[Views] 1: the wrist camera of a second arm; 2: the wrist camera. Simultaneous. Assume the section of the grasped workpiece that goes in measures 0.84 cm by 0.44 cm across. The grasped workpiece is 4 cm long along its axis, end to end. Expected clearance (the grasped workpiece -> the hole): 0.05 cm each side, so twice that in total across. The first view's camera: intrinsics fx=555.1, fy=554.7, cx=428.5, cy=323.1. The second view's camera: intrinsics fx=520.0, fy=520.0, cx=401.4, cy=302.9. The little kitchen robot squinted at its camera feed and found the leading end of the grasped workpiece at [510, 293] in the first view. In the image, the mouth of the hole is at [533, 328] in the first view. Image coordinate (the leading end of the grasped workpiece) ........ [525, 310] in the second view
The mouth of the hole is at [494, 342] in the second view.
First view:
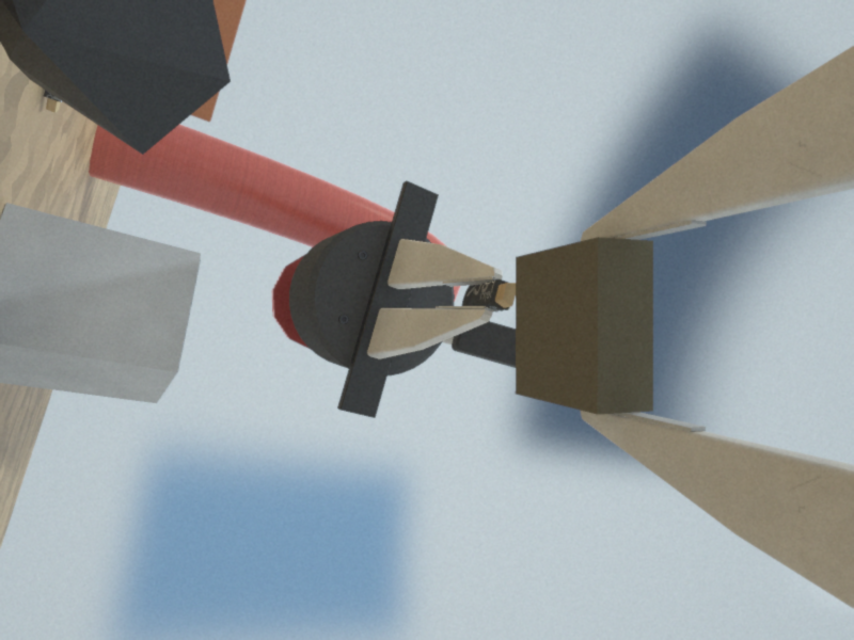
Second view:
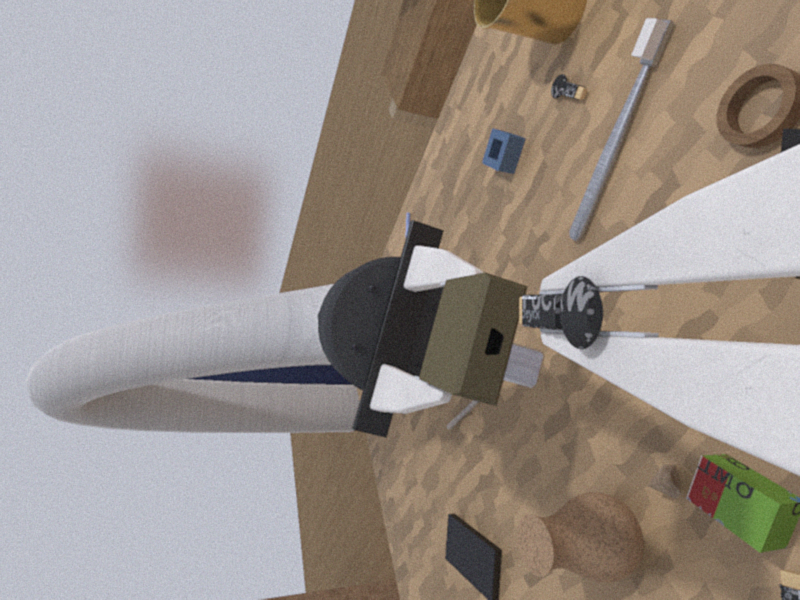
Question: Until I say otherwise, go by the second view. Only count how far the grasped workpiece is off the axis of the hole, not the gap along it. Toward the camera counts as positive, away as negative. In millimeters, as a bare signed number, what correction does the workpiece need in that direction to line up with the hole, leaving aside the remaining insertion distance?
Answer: 4
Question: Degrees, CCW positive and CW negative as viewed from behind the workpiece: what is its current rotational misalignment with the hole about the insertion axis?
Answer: 16°
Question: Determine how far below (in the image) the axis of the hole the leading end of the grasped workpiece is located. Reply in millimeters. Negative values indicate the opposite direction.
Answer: -11
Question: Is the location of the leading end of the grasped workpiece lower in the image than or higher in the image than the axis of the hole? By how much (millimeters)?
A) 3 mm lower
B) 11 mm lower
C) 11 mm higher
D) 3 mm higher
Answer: C
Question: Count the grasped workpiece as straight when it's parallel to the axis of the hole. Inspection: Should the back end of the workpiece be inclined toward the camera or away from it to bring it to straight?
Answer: The back end should be inclined 3° away from the camera.
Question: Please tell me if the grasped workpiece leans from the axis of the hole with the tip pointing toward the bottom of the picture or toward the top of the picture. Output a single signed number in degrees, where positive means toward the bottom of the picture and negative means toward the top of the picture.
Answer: -1
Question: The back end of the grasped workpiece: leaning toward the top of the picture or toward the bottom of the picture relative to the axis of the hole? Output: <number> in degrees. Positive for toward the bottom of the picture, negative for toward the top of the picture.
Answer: 1
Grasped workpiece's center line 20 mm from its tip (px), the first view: [487, 298]
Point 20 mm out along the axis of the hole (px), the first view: [504, 327]
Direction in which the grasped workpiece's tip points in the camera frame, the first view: [0.28, -0.04, -0.96]
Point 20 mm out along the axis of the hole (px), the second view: [523, 346]
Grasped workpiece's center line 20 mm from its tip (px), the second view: [556, 311]
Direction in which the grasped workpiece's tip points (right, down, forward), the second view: [-0.18, 0.00, 0.98]
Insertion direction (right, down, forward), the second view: [-0.24, 0.02, 0.97]
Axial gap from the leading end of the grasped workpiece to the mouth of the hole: 12 mm
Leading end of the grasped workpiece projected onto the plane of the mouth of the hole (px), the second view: [508, 310]
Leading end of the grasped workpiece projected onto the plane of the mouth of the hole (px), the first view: [528, 290]
